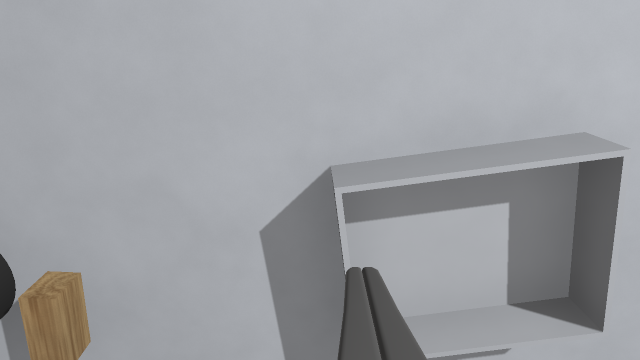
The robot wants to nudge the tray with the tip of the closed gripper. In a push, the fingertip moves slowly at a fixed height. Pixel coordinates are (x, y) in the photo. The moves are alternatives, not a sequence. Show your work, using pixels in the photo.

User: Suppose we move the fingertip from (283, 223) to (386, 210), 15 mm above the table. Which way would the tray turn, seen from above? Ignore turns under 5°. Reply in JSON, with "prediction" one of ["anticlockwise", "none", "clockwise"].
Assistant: Center of mass: (465, 245)
Looking along the push, its line passes 36 mm left of the center of mass.
Pushing on the left turns it clockwise.
Answer: {"prediction": "clockwise"}

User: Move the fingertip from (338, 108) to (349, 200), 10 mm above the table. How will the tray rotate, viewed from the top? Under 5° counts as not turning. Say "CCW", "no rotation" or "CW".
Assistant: Center of mass: (465, 245)
Looking along the push, its line passes 78 mm right of the center of mass.
Pushing on the right turns it counterclockwise.
Answer: CCW

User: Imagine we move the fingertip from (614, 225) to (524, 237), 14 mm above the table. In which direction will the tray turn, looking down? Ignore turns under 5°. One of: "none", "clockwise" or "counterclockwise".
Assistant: Center of mass: (465, 245)
Looking along the push, its line passes 1 mm right of the center of mass.
That leaves almost no lever to turn it.
Answer: none

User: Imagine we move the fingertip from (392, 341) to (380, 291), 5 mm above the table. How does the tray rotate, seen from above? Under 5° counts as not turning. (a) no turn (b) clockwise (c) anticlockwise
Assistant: Center of mass: (465, 245)
Looking along the push, its line passes 66 mm left of the center of mass.
Pushing on the left turns it clockwise.
Answer: b

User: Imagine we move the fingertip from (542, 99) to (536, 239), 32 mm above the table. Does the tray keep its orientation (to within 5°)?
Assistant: Center of mass: (465, 245)
Looking along the push, its line passes 40 mm left of the center of mass.
Pushing on the left turns it clockwise.
Answer: No.

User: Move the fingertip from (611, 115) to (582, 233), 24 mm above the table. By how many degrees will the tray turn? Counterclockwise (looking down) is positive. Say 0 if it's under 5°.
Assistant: Center of mass: (465, 245)
Looking along the push, its line passes 75 mm left of the center of mass.
Pushing on the left turns it clockwise.
Answer: -25
